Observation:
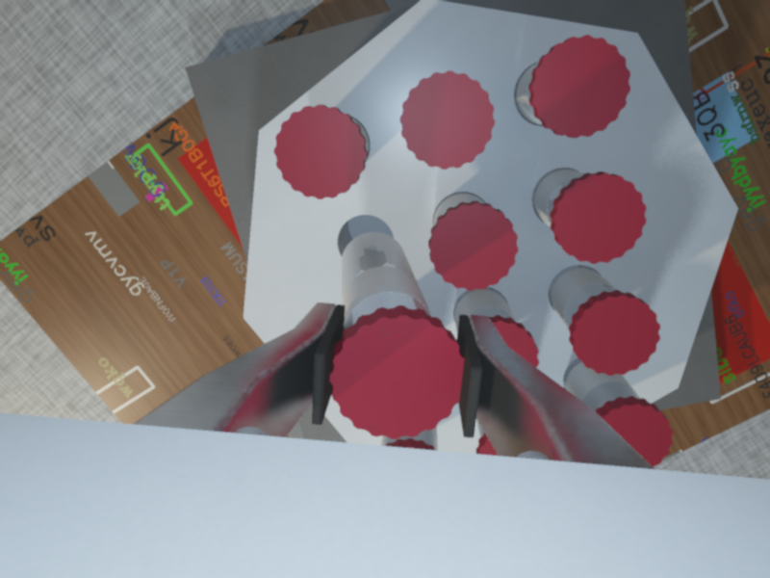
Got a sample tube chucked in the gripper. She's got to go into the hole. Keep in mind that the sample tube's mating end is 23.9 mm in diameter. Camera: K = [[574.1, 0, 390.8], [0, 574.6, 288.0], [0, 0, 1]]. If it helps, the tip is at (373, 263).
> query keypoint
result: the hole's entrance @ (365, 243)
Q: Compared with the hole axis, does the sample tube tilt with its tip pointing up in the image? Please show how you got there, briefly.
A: Tip at (373, 263)
50 mm back along its center line: (384, 310)
If it were straight, that would be at (360, 306)
The difference has a component of 4.8 px down in the image
At about 3.31 px/mm, that's 4.8 / 3.31 = 1.5 mm
Its back end leans asin(1.5 / 50) = 2° that way, so its tip points up in the image
So: Yes

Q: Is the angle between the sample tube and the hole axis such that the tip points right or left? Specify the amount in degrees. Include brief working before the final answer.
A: Tip at (373, 263)
50 mm back along its center line: (384, 310)
If it were straight, that would be at (360, 306)
The difference has a component of 22.9 px right
At about 3.49 px/mm, that's 22.9 / 3.49 = 6.6 mm
Its back end leans asin(6.6 / 50) = 8° that way, so its tip points left
So: Left, 8 deg

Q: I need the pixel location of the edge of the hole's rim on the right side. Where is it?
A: (394, 243)

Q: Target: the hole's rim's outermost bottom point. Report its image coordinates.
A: (366, 270)

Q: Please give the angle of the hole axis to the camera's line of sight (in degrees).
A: 13 deg

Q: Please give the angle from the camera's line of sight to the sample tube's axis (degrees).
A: 16 deg

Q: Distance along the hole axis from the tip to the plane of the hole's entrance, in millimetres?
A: Can't tell exactly from nearly end-on: about 14 to 40 mm. A look from the side would settle it.

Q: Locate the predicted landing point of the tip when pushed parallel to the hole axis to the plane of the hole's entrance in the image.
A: (379, 242)
